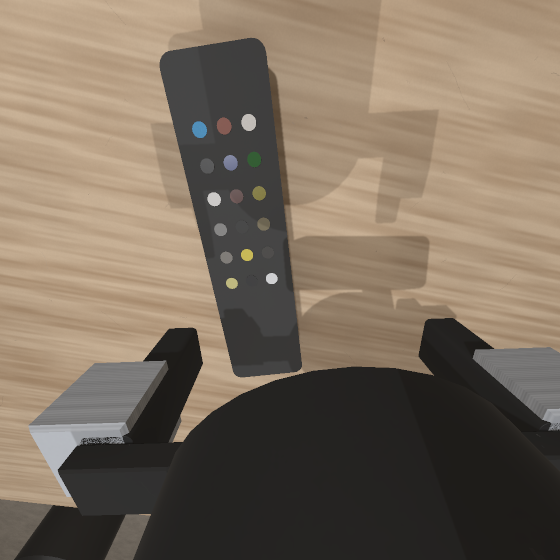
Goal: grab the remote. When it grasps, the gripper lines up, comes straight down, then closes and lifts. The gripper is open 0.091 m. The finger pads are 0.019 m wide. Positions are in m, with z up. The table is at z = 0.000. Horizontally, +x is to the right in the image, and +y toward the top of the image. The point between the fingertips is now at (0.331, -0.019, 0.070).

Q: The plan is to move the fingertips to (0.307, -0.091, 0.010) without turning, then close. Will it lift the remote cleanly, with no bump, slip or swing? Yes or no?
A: No

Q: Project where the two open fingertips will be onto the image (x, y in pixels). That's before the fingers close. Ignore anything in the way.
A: (203, 377) and (324, 373)

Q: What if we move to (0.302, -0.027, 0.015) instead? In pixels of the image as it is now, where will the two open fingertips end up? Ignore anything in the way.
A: (181, 304) and (324, 298)

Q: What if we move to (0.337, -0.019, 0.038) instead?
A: (228, 310) and (398, 304)

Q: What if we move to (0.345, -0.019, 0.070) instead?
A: (234, 347) and (455, 339)

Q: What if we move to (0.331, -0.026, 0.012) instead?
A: (228, 301) and (369, 295)

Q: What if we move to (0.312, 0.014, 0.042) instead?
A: (170, 252) and (363, 244)

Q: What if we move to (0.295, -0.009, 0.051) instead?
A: (132, 304) and (325, 296)

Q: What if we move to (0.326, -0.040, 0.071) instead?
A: (192, 388) and (400, 381)

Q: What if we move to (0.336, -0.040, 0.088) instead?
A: (205, 423) and (449, 415)
